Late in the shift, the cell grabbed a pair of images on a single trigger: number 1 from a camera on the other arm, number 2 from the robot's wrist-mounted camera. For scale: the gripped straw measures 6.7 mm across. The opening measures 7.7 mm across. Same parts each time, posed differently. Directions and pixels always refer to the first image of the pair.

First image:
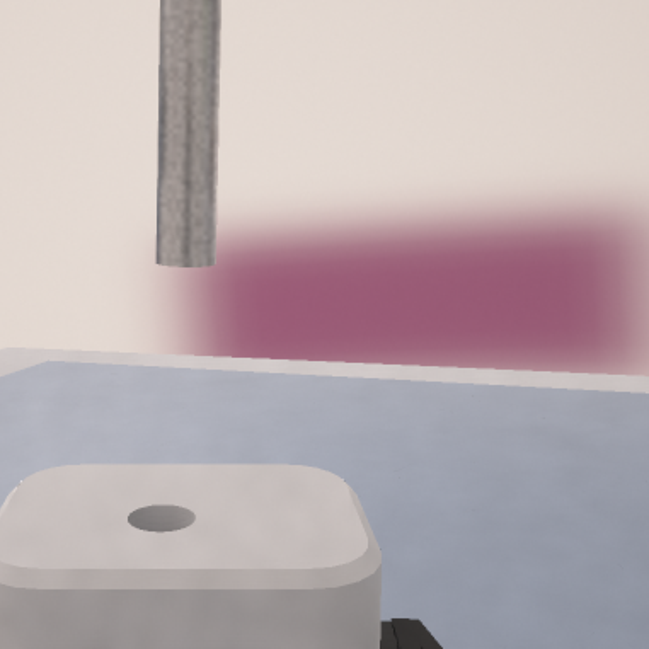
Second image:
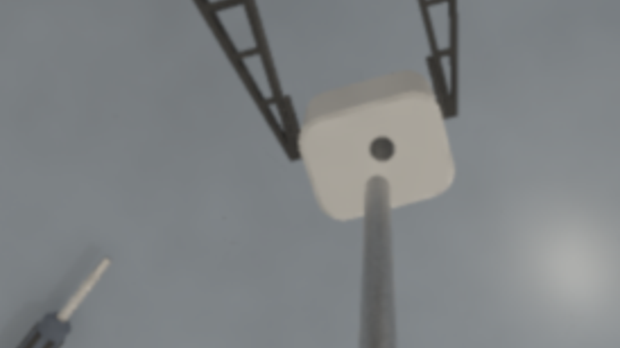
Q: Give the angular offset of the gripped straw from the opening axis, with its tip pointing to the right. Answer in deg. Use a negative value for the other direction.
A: -1

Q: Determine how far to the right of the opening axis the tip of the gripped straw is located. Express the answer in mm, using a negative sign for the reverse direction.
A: 2.8

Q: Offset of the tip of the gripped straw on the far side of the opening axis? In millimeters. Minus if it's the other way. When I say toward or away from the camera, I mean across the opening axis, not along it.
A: 2.1

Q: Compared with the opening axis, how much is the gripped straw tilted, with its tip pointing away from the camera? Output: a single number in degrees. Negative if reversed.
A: 0

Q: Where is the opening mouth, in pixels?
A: (161, 517)

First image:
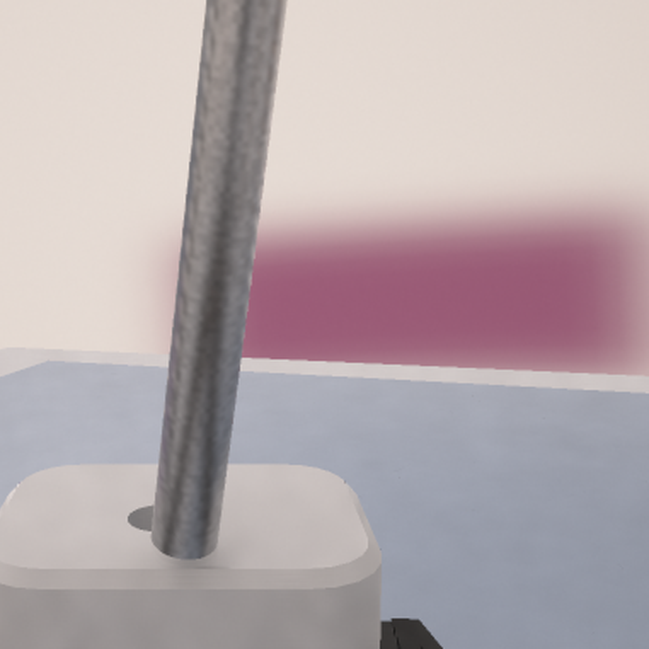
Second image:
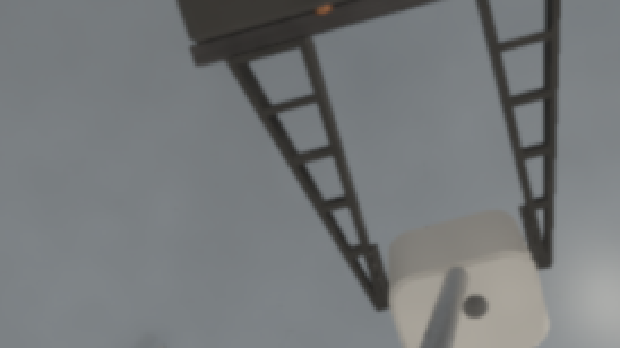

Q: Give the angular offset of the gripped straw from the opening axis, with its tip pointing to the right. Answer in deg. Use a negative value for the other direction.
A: -6

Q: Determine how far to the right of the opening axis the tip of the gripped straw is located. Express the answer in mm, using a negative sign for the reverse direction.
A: 2.4

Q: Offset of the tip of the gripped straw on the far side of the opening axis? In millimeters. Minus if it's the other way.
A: -11.4

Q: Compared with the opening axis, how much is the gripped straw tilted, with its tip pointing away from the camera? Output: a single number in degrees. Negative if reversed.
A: 12

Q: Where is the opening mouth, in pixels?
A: (161, 517)
